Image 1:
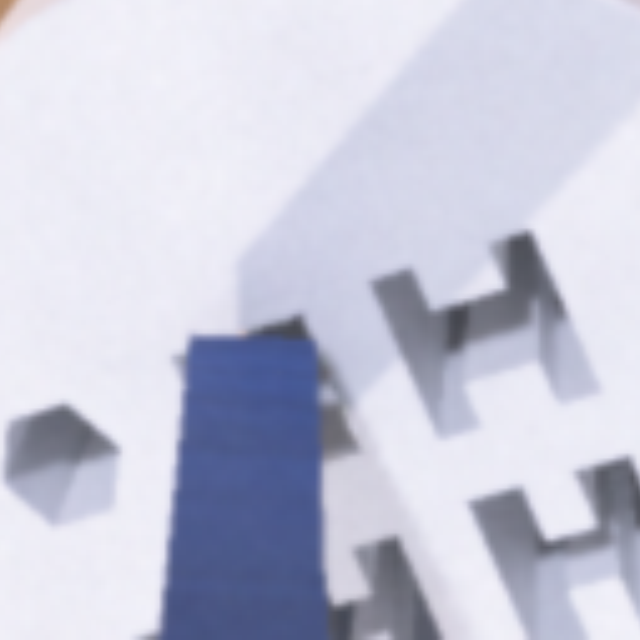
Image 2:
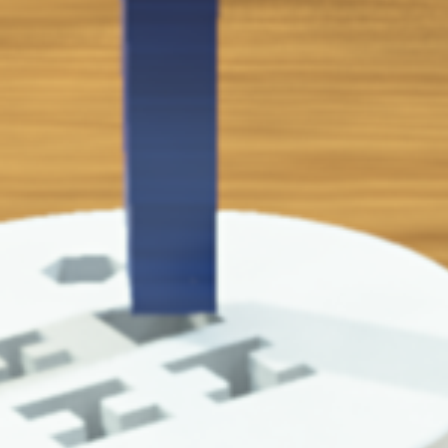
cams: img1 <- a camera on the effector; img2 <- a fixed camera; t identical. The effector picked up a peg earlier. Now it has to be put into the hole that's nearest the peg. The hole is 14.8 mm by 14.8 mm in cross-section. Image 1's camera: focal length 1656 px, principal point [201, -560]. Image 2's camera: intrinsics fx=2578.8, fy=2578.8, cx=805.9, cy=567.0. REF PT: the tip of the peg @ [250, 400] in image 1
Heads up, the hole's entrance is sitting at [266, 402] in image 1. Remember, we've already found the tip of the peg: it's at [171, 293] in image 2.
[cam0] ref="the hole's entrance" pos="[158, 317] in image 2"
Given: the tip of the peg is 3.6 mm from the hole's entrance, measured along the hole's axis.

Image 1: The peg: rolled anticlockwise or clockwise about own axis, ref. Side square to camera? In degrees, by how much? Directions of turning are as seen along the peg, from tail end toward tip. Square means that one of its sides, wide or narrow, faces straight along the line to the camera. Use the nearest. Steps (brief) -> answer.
Across its tip, its midline runs from [186, 396] to [315, 404]
Square to the camera, that would run from [186, 396] to [315, 404]
So it's rolled about 0°
So: 0 degrees
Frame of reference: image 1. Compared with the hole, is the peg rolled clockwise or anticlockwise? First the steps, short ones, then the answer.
Across its tip, its midline runs from [186, 396] to [315, 404]
Matched to the hole, that would run from [191, 424] to [309, 376]
So it's rolled about 26° clockwise
So: Clockwise
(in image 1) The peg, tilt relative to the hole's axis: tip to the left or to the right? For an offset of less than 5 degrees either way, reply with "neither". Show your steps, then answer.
Tip at [250, 400]
30 mm back along its center line: [244, 601]
If it were straight, that would be at [194, 618]
The difference has a component of 45.0 px to the right
At about 11.71 px/mm, that's 45.0 / 11.71 = 3.8 mm
Its tail end leans asin(3.8 / 30) = 7° that way, so its tip points to the left
So: Left
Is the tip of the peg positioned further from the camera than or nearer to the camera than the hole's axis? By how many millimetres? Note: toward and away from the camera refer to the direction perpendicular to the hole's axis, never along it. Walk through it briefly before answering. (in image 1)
Image 1: tip at [250, 400], hole at [266, 402]
Image 2: tip at [171, 293], hole at [158, 317]
Let g be the gap along the axis, d the offset away from image 1's camera, and s the offset to the right in image 1
s ≈ -1.7 mm
In image 1 it looks 0.3 mm out along the axis: 0.58 g + 0.82 d + 0.01 s = 0.3
In image 2 it looks 3.8 mm out along the axis: 0.92 g + 0.07 d - 0.39 s = 3.8
Solving: g = 3.6 mm, d = -2.1 mm
So: Nearer, 2.1 mm
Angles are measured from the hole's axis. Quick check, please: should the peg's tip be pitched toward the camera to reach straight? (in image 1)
Yes
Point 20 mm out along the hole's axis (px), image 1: [233, 535]
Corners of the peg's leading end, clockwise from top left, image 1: [188, 333], [317, 340], [313, 468], [184, 460]
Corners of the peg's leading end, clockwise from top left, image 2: [125, 272], [209, 270], [217, 313], [131, 315]
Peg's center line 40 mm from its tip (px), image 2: [169, 69]
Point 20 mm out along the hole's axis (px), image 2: [147, 201]
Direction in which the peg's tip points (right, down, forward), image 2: [-0.14, 0.80, 0.59]
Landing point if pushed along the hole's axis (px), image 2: [173, 313]
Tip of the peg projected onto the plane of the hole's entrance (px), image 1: [256, 379]
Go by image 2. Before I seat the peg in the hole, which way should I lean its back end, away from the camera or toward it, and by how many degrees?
Away from the camera, by 8 degrees.
